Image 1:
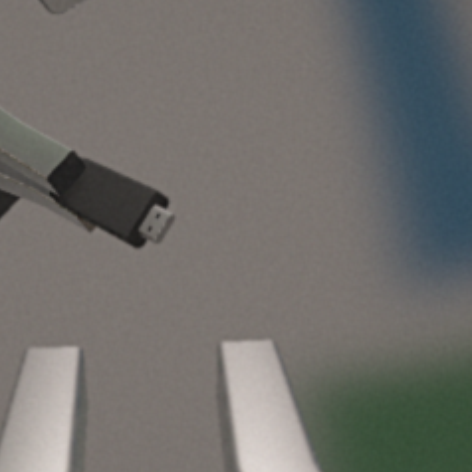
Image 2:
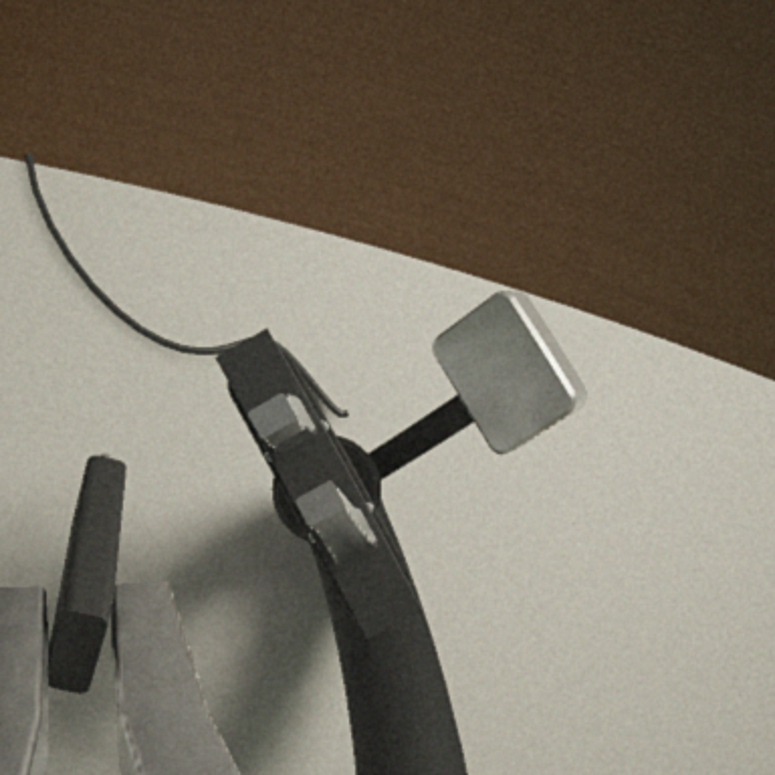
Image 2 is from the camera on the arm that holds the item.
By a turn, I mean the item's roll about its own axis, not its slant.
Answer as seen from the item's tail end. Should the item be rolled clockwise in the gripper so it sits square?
no
